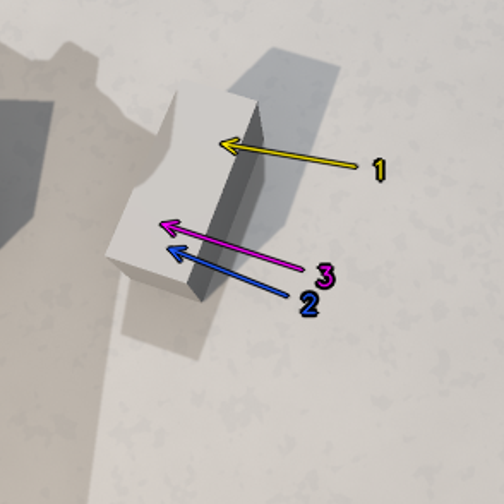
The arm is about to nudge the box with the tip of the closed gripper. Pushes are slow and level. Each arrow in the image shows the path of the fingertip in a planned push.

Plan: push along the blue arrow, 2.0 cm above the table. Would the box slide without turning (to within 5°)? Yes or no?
No
